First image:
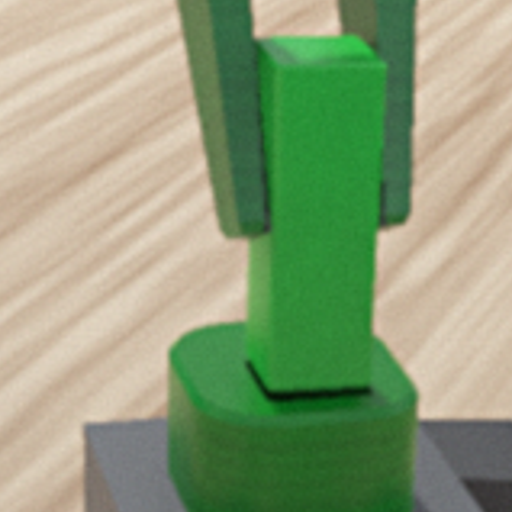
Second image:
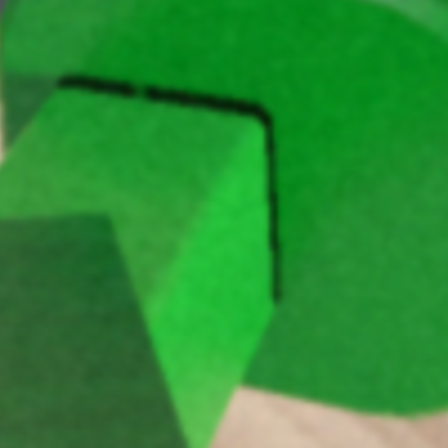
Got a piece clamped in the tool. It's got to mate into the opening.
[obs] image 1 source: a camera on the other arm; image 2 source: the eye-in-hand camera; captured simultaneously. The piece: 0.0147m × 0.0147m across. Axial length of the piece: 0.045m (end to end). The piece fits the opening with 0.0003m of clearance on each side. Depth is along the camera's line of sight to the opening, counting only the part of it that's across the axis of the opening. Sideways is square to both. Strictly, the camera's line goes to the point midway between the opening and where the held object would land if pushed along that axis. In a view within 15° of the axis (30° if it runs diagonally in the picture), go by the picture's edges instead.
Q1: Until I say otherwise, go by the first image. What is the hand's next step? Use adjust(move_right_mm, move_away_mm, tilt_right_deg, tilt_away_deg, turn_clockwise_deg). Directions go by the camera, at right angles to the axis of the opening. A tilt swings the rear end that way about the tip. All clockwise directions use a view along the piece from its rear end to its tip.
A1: adjust(0.1, -0.2, 0, 0, 0)
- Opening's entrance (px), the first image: (308, 377)
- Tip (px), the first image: (307, 369)
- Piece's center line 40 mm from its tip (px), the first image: (316, 86)
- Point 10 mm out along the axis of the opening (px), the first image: (310, 310)
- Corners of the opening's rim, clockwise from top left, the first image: (242, 360), (346, 353), (376, 395), (267, 403)
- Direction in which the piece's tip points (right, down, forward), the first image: [-0.07, 0.88, 0.46]
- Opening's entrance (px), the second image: (166, 190)
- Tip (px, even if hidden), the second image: (163, 199)
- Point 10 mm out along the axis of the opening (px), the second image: (111, 277)
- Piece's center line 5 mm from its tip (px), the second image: (136, 242)
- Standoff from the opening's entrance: 1.2 mm
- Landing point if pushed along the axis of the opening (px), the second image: (169, 189)
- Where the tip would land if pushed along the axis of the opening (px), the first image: (307, 377)
